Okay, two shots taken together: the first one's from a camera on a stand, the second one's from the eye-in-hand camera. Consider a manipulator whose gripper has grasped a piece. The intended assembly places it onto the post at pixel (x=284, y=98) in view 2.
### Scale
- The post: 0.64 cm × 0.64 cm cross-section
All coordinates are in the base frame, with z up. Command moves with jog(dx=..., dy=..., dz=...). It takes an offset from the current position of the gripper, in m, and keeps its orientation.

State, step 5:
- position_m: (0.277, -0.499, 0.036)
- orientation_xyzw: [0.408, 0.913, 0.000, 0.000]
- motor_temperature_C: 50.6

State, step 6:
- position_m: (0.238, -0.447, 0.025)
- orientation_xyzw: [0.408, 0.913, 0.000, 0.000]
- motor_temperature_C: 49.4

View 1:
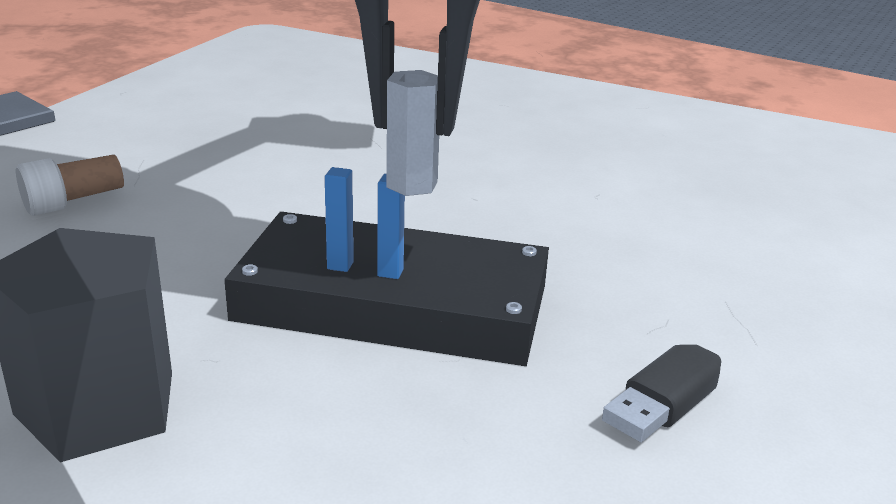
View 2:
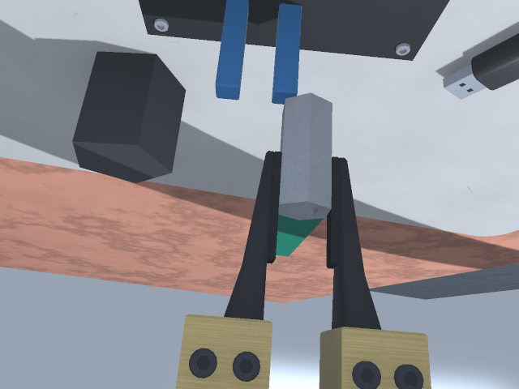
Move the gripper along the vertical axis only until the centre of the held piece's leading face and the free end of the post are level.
jog(dx=0.000, dy=0.000, dz=0.000)
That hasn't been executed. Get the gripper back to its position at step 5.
jog(dx=0.039, dy=-0.052, dz=0.011)
